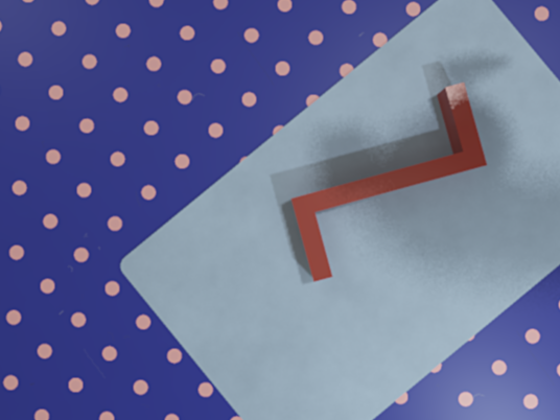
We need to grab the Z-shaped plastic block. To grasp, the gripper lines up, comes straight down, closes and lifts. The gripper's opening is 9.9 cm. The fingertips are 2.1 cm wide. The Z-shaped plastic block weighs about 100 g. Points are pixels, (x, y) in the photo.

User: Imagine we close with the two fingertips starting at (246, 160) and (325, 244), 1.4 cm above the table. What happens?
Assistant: A finger hits the Z-shaped plastic block on the way in.
